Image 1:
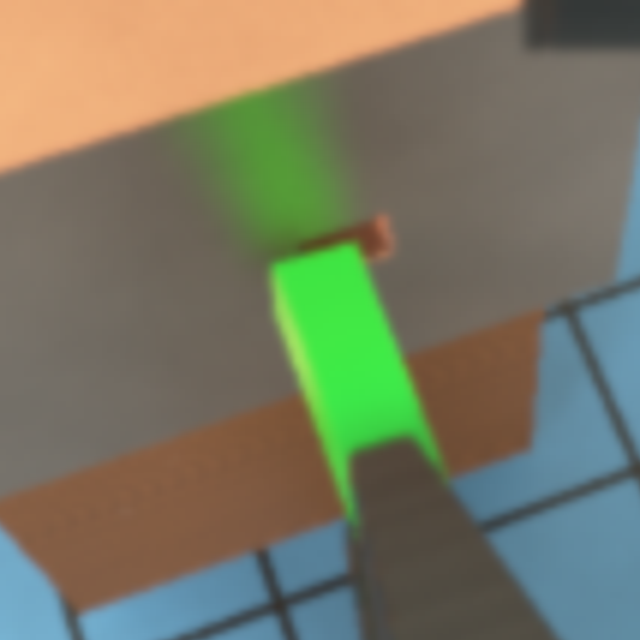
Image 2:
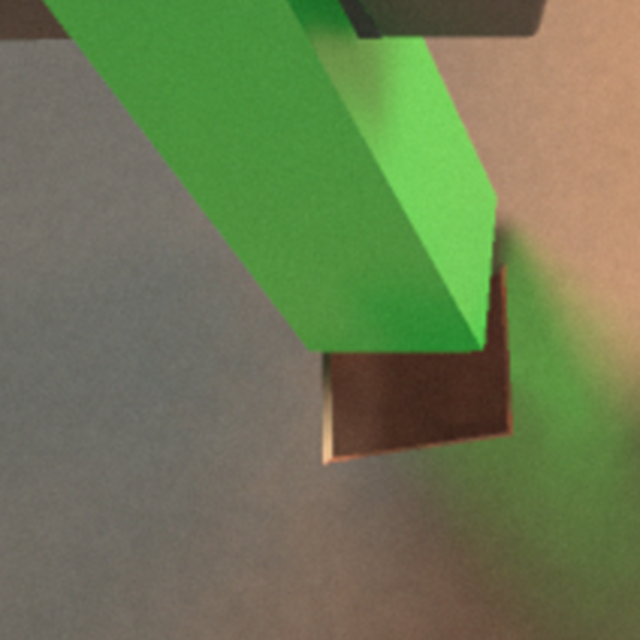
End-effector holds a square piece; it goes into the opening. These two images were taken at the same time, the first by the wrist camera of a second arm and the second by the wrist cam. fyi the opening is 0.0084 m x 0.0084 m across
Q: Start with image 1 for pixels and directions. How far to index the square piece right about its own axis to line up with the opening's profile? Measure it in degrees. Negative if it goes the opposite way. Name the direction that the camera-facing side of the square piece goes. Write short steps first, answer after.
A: Across its tip, its midline runs from (273, 287) to (353, 265)
Matched to the opening, that would run from (273, 289) to (353, 262)
So it's rolled about 7° right
=> -7
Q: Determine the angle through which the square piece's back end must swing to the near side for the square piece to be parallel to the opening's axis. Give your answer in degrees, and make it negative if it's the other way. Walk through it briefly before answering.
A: If it were straight, the square piece would be seen about 65° from end-on
It's seen about 61° from end-on
Its back end leans 65 - 61 = 4° to the near side, so its tip points to the far side
=> -4
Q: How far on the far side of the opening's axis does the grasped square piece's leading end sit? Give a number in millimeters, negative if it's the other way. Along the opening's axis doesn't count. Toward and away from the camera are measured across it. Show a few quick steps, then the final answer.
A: Image 1: tip at (313, 276), opening at (346, 249)
Image 2: tip at (404, 273), opening at (415, 361)
Let g be the gap along the axis, d the offset away from image 1's camera, and s the offset to the right in image 1
s ≈ -3.9 mm
In image 1 it looks 1.3 mm out along the axis: 0.9 g + 0.43 d + 0.01 s = 1.3
In image 2 it looks 2.3 mm across the axis (right is positive): -0.87 d - 0.49 s = 2.3
Solving: g = 1.7 mm, d = -0.4 mm
=> -0.4
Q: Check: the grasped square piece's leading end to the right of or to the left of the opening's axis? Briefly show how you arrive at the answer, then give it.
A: Tip at (313, 276), opening at (346, 249)
Gap along the axis ≈ 1.6 mm
Pushed straight in, it lands at (308, 262)
Its miss has a component of 40.3 px left
Scale that way ≈ 10.24 px/mm
Offset = 40.3 / 10.24 = 3.9 mm
=> left
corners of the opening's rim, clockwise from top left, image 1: (301, 244), (385, 216), (389, 254), (309, 281)
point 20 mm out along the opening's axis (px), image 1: (416, 428)
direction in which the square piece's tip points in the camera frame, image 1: [-0.37, -0.83, 0.42]
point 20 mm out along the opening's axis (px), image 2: (256, 172)
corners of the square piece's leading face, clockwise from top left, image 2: (328, 198), (496, 197), (483, 350), (310, 352)
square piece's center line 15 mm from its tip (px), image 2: (314, 121)
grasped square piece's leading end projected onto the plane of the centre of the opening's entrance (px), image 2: (415, 286)
